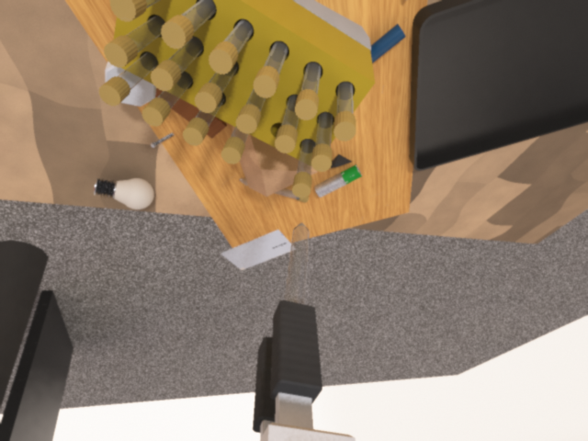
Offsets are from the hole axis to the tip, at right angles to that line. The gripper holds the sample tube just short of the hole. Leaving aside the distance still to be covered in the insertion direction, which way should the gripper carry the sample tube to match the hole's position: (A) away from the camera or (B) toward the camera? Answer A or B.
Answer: B
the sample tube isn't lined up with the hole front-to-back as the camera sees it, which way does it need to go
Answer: forward, toward the camera
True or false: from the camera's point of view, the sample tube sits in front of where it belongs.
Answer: False
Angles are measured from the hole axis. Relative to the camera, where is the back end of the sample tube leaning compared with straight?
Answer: Toward the camera
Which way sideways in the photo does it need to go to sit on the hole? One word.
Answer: left
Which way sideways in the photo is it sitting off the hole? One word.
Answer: right
